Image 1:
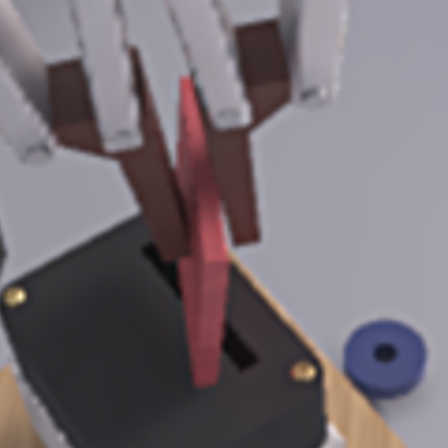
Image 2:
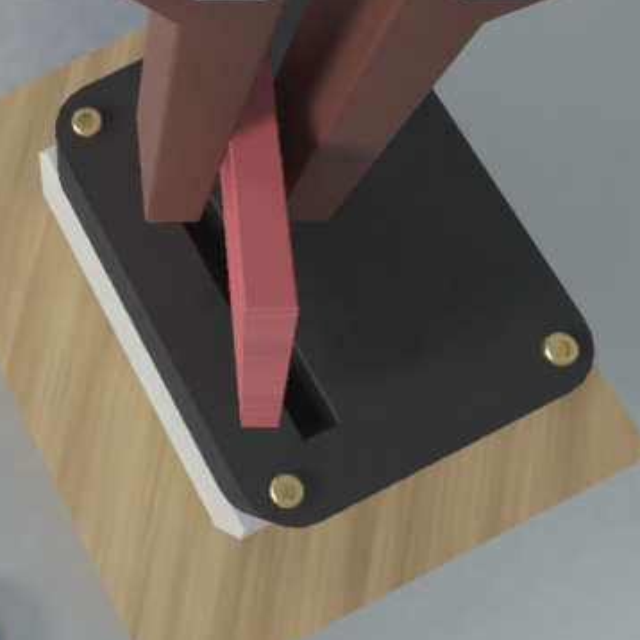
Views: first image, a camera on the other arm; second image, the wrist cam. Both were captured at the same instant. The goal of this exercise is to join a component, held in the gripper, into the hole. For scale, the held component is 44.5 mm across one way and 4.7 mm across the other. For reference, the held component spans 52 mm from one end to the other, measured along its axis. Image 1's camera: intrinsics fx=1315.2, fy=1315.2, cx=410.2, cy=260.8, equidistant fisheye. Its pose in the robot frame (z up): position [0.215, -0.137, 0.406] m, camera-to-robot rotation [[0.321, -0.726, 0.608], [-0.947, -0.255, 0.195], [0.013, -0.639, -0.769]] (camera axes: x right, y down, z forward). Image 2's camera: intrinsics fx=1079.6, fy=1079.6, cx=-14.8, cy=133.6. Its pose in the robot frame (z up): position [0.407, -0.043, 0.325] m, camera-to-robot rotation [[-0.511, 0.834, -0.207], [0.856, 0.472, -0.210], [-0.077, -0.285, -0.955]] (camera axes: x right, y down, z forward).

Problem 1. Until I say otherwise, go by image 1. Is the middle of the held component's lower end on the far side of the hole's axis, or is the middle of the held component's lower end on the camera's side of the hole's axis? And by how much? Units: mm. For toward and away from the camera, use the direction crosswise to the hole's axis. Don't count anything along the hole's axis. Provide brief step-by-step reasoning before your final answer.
Image 1: lower end at (193, 298), hole at (196, 302)
Image 2: lower end at (245, 266), hole at (239, 284)
Let g be the gap along the axis, d the offset away from image 1's camera, and s the offset to the right in image 1
s ≈ -0.5 mm
In image 1 it looks 1.1 mm out along the axis: 0.62 g + 0.78 d = 1.1
In image 2 it looks 2.5 mm out along the axis: 0.21 g - 0.66 d - 0.73 s = 2.5
Solving: g = 4.2 mm, d = -1.9 mm
=> camera's side, 1.9 mm
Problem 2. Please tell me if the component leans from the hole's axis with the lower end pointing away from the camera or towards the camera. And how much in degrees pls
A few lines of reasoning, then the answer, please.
If it were straight, the component would be seen about 39° from end-on
It's seen about 30° from end-on
Its back end leans 39 - 30 = 9° towards the camera, so its lower end points away from the camera
=> away, 9 degrees
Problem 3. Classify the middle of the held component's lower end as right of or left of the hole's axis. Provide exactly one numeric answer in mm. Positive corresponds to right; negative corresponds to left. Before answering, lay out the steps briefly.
Lower end at (193, 298), hole at (196, 302)
Gap along the axis ≈ 4.2 mm
Pushed straight in, it lands at (195, 309)
Its miss has a component of 2.0 px left
Scale that way ≈ 4.33 px/mm
Offset = 2.0 / 4.33 = 0.5 mm
=> -0.5
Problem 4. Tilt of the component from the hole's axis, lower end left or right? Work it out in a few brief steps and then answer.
Lower end at (193, 298)
50 mm back along its center line: (202, 171)
If it were straight, that would be at (165, 142)
The difference has a component of 30.9 px right
At about 5.06 px/mm, that's 30.9 / 5.06 = 6.1 mm
Its back end leans asin(6.1 / 50) = 7° that way, so its lower end points left
=> left
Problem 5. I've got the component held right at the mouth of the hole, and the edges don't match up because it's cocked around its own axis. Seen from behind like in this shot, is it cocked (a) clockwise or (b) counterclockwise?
a
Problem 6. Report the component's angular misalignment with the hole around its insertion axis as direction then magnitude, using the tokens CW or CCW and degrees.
CW 26
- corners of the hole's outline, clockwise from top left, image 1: (138, 248), (156, 238), (260, 360), (240, 372)
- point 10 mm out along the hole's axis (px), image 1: (191, 275)
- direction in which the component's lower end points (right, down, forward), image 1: [-0.17, 0.52, 0.84]
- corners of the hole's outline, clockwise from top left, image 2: (147, 157), (179, 141), (338, 422), (304, 440)
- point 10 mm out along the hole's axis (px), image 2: (249, 273)
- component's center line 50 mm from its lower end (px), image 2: (248, 100)
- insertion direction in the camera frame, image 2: [0.08, 0.28, 0.96]
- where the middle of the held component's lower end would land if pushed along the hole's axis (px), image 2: (240, 270)
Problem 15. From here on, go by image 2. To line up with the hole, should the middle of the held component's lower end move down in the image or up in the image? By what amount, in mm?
down, 2.0 mm
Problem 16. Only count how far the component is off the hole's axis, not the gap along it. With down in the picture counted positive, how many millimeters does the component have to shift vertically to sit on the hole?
2.0 mm
